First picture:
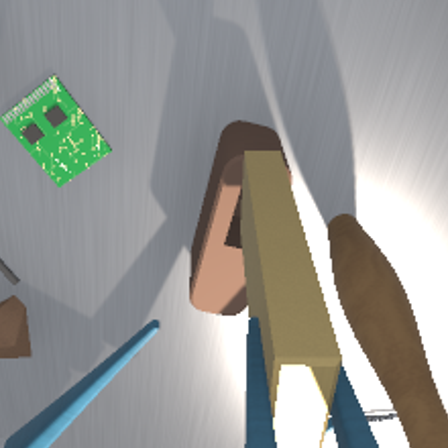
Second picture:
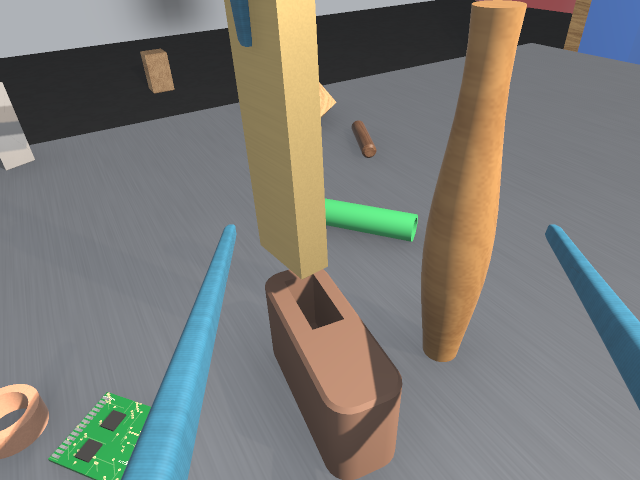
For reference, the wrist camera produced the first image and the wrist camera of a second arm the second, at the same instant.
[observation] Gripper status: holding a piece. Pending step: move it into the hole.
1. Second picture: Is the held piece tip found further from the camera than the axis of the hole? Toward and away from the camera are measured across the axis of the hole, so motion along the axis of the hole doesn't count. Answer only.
Yes
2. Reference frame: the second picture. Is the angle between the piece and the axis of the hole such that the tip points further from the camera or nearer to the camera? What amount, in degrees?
0°
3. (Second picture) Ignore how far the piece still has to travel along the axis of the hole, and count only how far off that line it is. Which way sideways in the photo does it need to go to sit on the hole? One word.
right
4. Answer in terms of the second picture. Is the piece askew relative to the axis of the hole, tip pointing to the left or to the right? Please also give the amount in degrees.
Right, 1°
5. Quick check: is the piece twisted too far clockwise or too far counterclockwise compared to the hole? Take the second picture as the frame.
counterclockwise
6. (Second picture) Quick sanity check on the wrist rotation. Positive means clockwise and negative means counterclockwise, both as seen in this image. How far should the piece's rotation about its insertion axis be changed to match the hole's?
13°
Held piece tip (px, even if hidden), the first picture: x=259, y=191
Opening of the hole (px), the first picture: x=249, y=215
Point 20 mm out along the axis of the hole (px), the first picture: x=252, y=239
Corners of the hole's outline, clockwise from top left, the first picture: x=244, y=176, x=276, y=184, x=253, y=251, x=223, y=245
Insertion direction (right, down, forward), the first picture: [0.00, -0.65, 0.76]
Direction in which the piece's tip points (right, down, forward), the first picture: [0.01, -0.63, 0.77]
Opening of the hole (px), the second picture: x=312, y=299
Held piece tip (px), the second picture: x=293, y=257
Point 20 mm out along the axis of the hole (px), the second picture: x=310, y=260
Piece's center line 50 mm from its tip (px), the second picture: x=282, y=147
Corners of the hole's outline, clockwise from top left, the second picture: x=284, y=281, x=312, y=272, x=344, y=319, x=312, y=329
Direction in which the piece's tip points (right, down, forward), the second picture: [0.05, 0.82, 0.57]
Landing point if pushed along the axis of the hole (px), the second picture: x=294, y=278
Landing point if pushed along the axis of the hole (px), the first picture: x=256, y=178
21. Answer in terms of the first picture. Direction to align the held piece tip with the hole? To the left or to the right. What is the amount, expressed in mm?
Left, 5.6 mm
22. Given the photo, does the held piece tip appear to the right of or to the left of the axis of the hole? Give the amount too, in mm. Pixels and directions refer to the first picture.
Right, 5.6 mm
